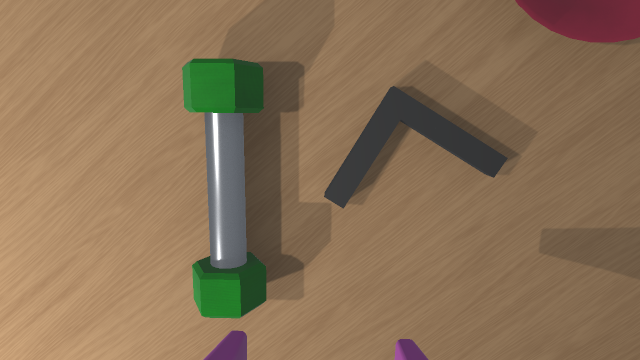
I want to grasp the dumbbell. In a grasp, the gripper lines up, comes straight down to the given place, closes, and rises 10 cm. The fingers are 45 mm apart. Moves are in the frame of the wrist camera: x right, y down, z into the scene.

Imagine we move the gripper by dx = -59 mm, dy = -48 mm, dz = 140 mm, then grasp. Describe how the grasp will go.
It's held firmly, and lifts cleanly.
